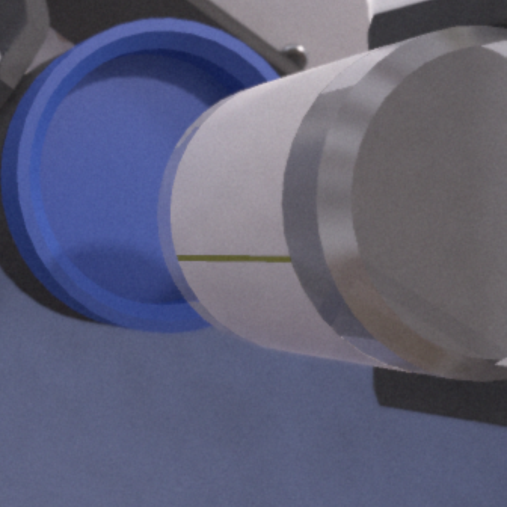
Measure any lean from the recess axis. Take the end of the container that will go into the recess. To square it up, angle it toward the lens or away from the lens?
Toward the lens
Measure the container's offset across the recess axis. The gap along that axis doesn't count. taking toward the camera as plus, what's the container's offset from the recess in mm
-5.2 mm
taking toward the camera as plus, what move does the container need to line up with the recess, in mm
+5.2 mm
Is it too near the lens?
No
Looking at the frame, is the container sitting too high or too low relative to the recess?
Too low
